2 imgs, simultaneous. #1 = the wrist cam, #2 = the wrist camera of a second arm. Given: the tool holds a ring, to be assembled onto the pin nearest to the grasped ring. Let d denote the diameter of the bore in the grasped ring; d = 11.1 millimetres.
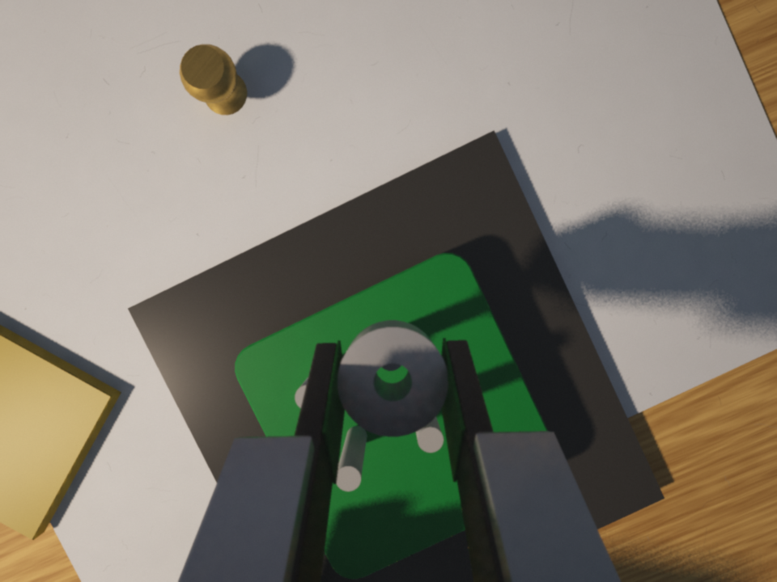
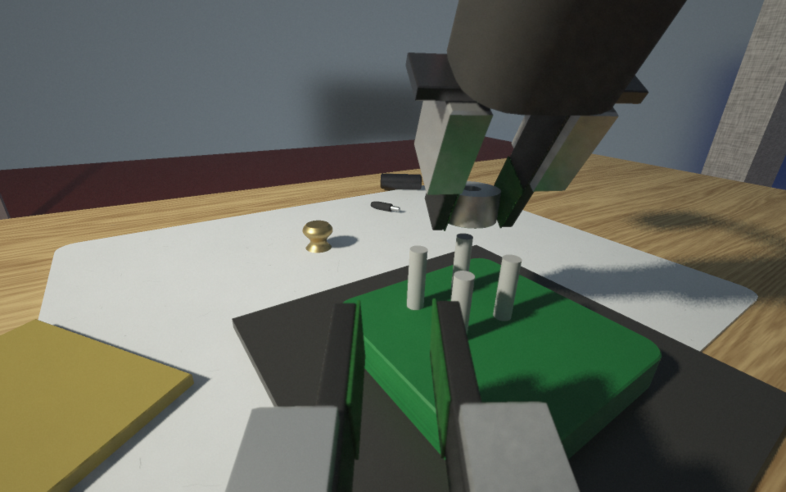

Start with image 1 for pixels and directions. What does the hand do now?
It's lined up and straight, so push it straight on.
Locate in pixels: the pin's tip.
x=390, y=358
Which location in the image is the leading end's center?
x=392, y=366
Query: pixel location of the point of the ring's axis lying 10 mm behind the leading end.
x=392, y=375
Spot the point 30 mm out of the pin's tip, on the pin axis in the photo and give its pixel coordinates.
x=391, y=382
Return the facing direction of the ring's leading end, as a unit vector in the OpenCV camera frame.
[0.00, -0.03, 1.00]
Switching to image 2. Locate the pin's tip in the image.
x=464, y=236
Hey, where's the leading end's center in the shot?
x=467, y=218
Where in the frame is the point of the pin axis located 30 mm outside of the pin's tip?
x=470, y=186
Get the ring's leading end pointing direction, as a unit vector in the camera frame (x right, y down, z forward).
[-0.03, 0.91, 0.41]
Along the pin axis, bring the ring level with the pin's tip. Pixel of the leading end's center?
x=465, y=236
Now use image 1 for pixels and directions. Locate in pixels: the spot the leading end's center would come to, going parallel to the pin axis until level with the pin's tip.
x=391, y=359
